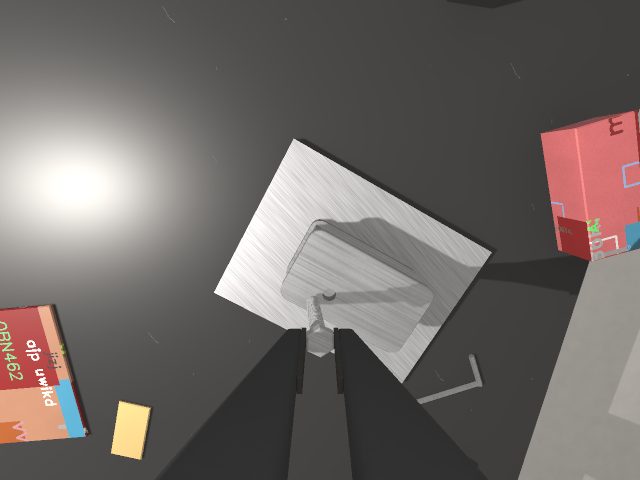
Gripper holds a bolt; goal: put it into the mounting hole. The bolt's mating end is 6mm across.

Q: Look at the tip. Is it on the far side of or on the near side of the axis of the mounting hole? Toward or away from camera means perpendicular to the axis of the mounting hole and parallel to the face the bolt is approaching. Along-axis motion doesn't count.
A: Far side
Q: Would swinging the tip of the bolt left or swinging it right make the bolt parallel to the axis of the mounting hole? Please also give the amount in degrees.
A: Right, 5 degrees
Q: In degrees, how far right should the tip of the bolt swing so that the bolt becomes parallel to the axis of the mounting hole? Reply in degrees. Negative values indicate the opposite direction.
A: 5
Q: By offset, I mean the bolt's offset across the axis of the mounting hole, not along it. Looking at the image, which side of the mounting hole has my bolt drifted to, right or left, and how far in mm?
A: Left, 8 mm
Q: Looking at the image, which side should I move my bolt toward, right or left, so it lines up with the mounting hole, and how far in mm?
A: Right, 8 mm
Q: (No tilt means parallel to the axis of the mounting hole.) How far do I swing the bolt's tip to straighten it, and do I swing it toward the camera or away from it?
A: 4°, toward the camera
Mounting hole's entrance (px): [329, 294]
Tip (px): [312, 301]
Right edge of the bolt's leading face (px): [318, 301]
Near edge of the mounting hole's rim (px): [329, 288]
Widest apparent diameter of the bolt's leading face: 12 px
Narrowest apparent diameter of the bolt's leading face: 12 px
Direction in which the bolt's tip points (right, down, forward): [-0.08, -0.14, 0.99]
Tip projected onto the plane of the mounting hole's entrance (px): [312, 298]
